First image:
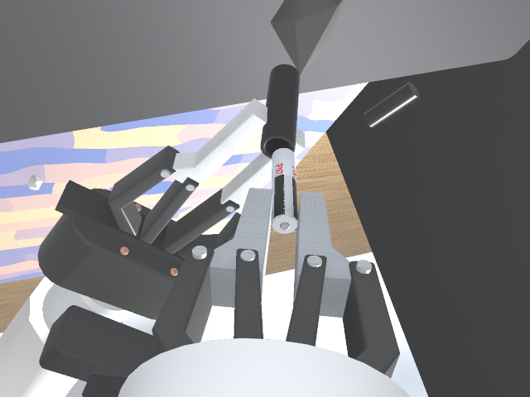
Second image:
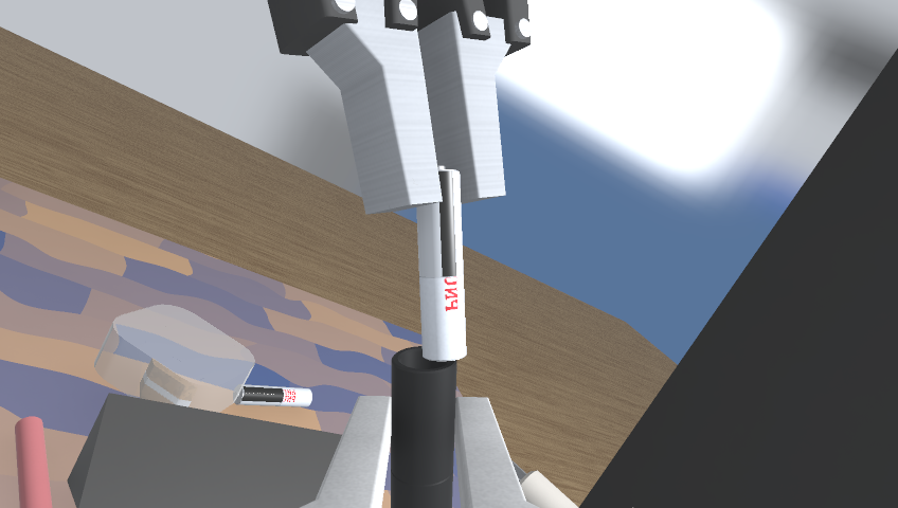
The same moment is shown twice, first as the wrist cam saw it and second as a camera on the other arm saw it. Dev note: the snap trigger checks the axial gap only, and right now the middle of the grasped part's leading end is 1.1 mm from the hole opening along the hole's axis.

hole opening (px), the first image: (277, 148)
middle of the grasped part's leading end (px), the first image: (283, 156)
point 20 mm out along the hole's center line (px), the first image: (274, 182)
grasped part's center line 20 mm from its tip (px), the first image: (284, 184)
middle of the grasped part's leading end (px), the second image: (444, 356)
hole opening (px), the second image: (424, 358)
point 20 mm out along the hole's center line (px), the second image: (426, 278)
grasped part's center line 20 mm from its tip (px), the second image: (441, 273)
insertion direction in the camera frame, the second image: [-0.03, 0.97, 0.23]
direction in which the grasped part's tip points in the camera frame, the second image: [0.04, 1.00, 0.05]
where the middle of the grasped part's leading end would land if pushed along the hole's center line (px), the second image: (444, 360)
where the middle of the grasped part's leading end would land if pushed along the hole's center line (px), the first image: (283, 155)
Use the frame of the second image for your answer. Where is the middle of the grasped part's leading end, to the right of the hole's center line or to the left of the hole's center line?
right
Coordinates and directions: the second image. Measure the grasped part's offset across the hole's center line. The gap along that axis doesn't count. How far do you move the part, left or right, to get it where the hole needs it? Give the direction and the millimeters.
4.8 mm left
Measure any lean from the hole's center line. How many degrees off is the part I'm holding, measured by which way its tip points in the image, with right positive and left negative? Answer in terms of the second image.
4°
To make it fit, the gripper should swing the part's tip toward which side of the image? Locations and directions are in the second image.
Left
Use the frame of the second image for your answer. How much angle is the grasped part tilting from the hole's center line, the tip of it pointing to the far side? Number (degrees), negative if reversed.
-11
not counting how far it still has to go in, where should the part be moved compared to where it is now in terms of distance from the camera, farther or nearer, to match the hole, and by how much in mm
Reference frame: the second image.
farther, 1.3 mm
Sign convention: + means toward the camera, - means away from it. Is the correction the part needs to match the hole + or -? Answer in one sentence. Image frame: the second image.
The correction is -.
